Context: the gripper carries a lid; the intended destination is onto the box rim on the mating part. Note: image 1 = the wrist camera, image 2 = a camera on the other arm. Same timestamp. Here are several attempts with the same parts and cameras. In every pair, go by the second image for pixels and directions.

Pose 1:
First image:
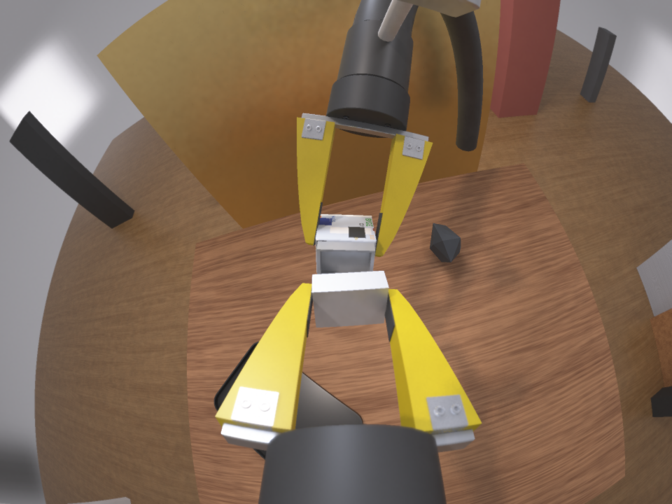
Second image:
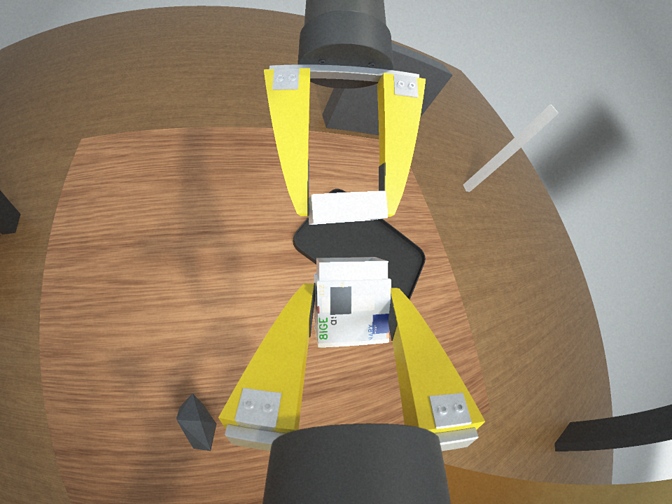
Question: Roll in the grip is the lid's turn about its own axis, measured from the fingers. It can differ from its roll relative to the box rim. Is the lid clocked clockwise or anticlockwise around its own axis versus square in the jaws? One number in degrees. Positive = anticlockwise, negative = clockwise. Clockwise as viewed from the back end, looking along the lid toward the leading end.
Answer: 5
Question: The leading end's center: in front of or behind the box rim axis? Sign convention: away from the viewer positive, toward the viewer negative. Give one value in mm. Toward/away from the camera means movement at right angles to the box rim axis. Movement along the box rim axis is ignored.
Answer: 2.1
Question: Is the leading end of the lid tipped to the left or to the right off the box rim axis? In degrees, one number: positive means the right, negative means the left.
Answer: 4
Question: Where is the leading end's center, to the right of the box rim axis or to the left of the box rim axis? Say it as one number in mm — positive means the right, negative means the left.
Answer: -2.6
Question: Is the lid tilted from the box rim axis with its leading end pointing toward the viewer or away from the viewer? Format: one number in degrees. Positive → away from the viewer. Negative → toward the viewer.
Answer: 1
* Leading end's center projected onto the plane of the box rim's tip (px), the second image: (346, 259)
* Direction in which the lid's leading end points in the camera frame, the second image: [0.08, 0.99, 0.08]

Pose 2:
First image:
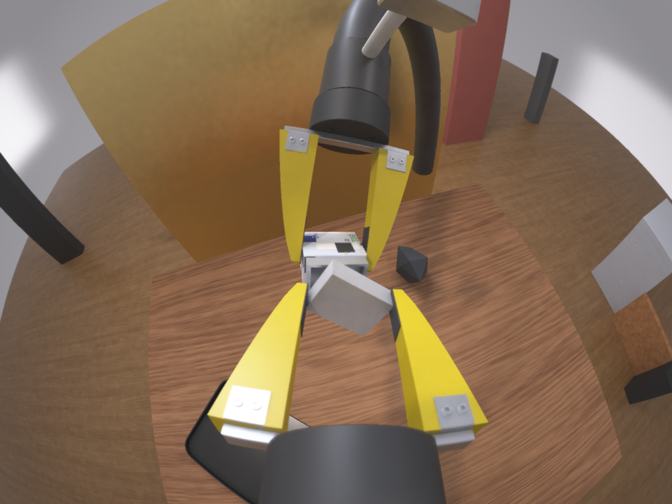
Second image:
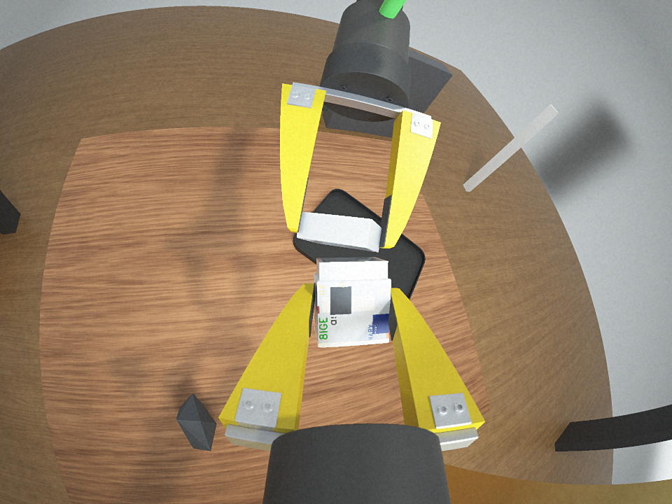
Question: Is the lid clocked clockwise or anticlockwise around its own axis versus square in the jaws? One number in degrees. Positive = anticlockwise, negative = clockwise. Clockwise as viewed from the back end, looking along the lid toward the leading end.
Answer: -28
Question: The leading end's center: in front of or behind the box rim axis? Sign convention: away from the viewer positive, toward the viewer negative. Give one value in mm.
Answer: 0.5
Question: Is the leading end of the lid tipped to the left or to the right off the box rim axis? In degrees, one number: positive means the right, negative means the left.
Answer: -9
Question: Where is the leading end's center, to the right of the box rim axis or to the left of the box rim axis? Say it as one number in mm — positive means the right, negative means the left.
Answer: -7.2
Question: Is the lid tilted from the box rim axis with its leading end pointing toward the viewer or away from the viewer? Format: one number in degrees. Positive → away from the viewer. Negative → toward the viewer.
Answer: -6
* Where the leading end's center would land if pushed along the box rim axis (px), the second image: (339, 259)
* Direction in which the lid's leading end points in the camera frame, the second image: [-0.16, 0.99, -0.02]

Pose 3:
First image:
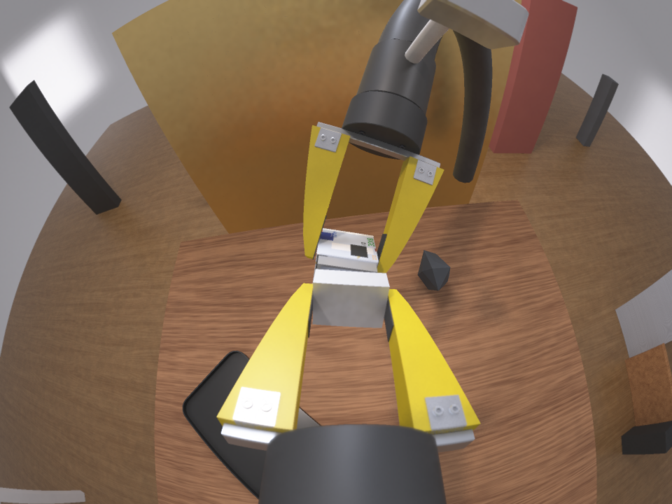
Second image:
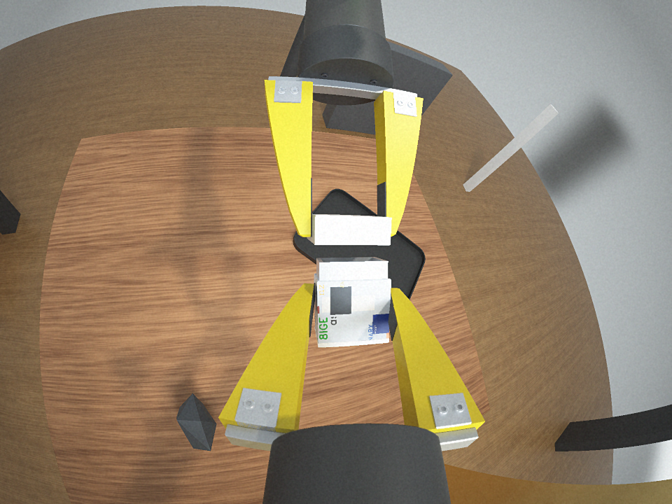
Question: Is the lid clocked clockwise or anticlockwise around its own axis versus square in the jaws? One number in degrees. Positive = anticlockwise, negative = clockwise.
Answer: 1
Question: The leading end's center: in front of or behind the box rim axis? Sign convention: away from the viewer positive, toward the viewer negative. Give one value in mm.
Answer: -3.3
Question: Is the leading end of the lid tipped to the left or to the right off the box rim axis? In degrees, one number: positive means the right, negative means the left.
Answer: -2
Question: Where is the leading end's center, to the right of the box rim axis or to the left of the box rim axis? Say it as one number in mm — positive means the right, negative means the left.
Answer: -2.4
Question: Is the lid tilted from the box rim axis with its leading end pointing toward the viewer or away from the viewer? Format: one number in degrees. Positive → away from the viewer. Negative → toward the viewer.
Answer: 5
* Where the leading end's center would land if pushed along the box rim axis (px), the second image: (346, 260)
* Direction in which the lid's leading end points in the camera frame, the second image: [-0.03, 0.99, 0.15]

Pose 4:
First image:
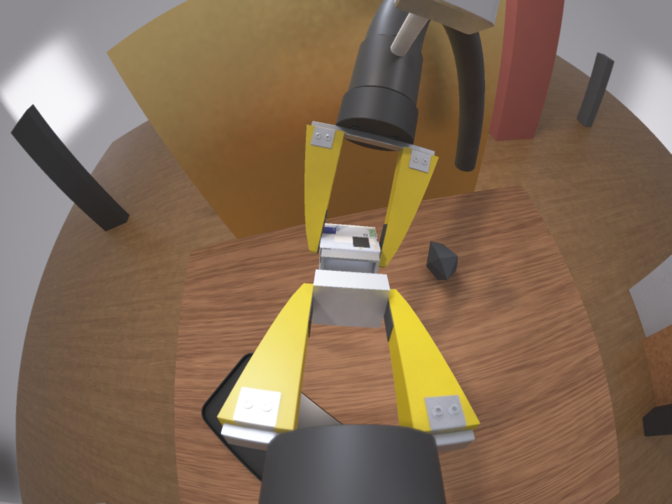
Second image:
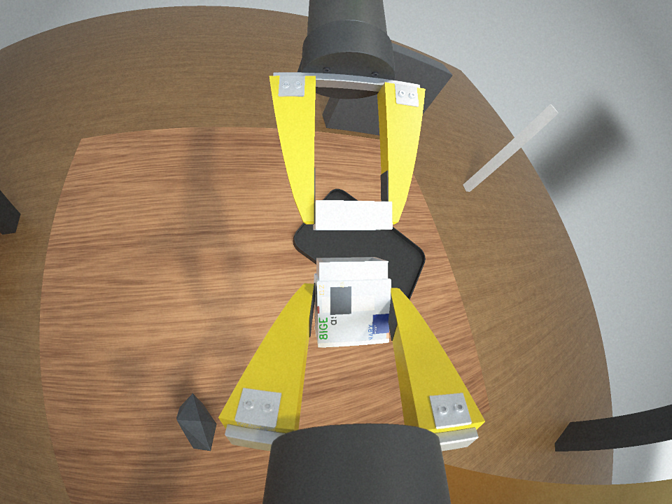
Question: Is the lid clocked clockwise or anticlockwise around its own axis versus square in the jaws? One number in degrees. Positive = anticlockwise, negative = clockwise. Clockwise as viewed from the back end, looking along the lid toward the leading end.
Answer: 0
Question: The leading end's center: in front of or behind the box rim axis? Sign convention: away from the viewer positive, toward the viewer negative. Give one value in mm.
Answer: 0.0
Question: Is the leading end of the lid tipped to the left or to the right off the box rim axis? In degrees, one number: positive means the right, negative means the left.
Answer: 0
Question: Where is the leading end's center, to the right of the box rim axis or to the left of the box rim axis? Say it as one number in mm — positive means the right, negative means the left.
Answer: 0.0
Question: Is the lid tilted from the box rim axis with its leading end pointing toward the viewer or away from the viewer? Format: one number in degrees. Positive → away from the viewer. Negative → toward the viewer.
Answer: 0
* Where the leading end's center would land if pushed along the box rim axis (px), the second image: (350, 259)
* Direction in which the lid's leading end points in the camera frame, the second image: [0.00, 1.00, 0.07]

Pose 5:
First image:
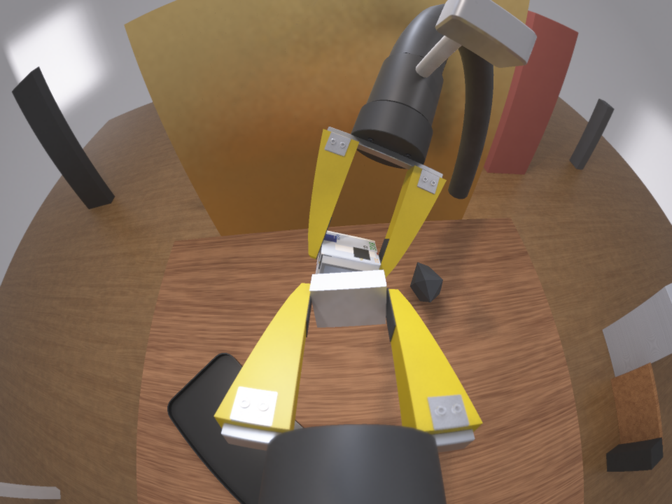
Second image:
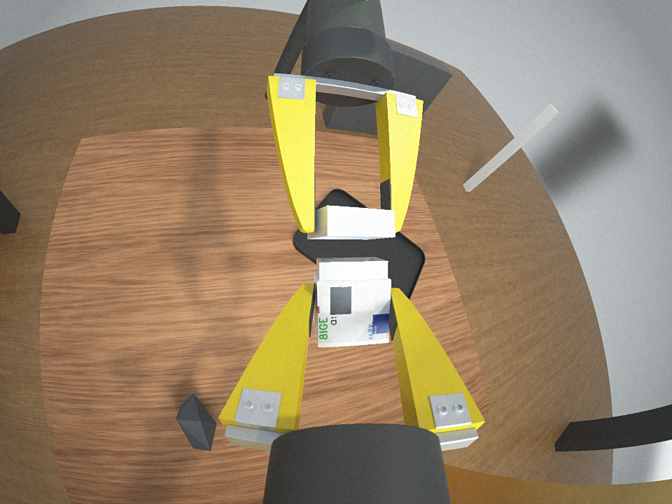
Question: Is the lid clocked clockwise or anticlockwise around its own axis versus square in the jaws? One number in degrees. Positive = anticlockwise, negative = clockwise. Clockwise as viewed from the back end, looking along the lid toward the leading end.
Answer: 10
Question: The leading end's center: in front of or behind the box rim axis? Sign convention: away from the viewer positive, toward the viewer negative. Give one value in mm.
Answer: -4.5
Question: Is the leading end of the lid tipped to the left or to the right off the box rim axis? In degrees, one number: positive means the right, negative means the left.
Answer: 1
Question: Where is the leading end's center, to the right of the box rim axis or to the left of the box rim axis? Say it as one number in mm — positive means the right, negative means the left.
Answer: 0.2
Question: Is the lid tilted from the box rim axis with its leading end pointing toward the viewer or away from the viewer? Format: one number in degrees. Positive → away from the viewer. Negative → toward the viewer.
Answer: -4
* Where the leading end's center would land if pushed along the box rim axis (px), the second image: (350, 260)
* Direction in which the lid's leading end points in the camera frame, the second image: [0.01, 1.00, 0.00]

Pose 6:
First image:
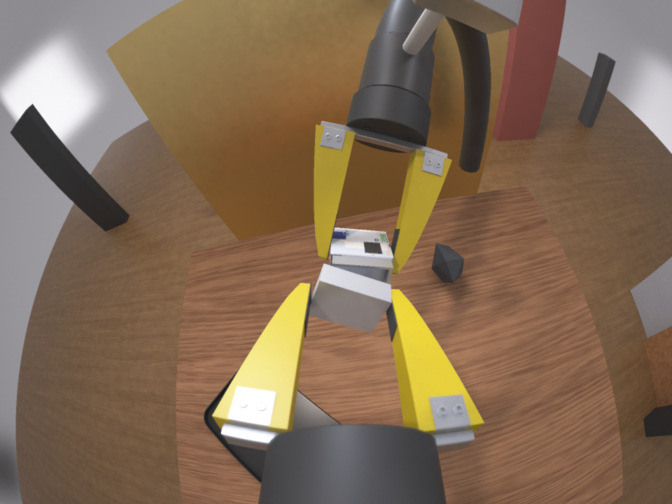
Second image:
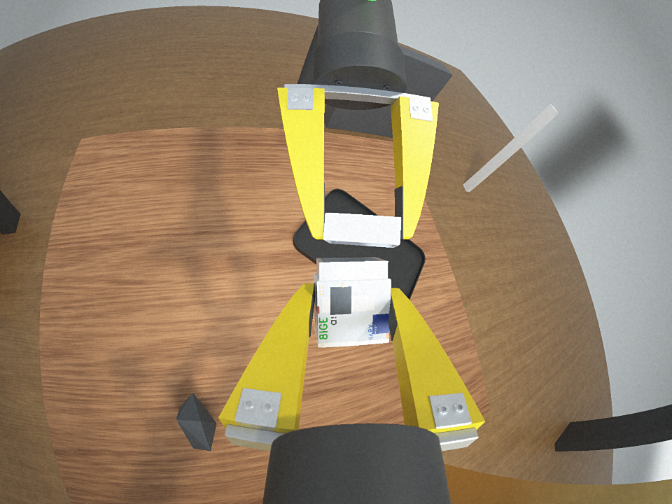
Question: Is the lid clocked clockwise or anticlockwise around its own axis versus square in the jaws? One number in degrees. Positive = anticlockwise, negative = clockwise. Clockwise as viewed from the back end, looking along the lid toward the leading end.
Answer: -13
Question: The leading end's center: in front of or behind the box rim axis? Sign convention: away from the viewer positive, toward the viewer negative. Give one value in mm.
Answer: 2.3
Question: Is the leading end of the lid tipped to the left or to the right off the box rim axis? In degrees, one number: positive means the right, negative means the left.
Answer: -4
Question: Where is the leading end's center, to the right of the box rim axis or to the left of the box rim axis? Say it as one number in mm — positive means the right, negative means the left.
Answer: 7.7
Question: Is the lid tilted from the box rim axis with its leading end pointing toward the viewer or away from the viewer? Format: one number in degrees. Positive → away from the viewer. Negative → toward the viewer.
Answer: -6
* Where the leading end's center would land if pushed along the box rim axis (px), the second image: (361, 259)
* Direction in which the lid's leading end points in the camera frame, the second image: [-0.07, 1.00, -0.03]
